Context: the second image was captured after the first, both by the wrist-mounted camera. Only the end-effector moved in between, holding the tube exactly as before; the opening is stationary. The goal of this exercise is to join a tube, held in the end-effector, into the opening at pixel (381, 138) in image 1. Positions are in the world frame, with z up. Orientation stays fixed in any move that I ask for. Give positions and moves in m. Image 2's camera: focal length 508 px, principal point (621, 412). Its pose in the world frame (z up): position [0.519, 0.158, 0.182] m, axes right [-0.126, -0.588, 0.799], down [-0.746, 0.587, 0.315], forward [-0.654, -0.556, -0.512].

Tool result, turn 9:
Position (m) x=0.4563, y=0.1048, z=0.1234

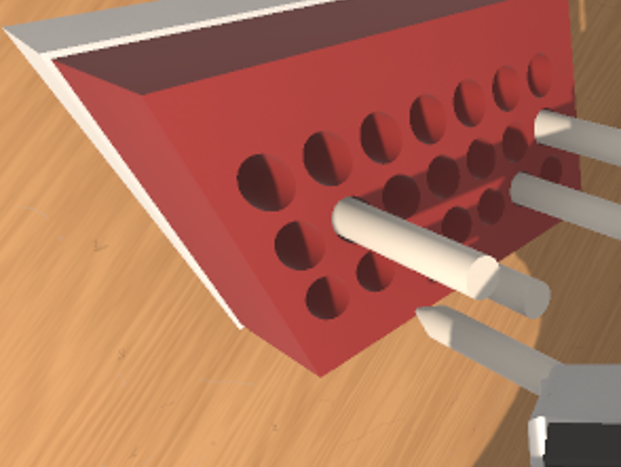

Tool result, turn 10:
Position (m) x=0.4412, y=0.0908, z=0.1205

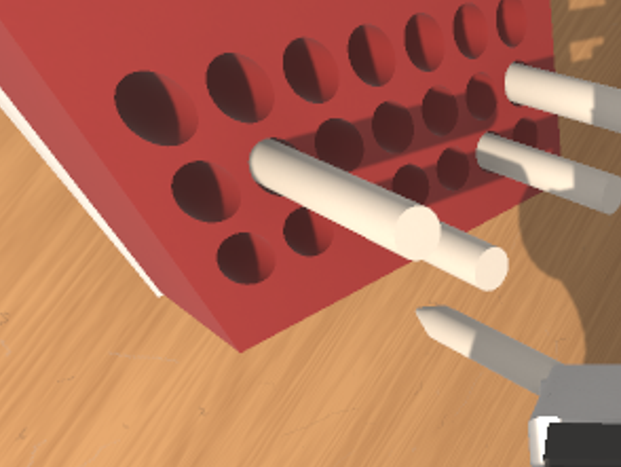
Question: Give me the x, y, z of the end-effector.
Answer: x=0.4412, y=0.0908, z=0.1205
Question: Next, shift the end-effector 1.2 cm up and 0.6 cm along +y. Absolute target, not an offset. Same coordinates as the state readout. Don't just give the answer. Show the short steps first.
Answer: Now at x=0.4412, y=0.0908, z=0.1205
Move by x=0.0000, y=0.0060, z=0.0120
x: 0.4412 + 0.0000 = 0.4412
y: 0.0908 + 0.0060 = 0.0968
z: 0.1205 + 0.0120 = 0.1325
=> x=0.4412, y=0.0968, z=0.1325
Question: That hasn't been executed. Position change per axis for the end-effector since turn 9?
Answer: x=-0.0151, y=-0.0140, z=-0.0029
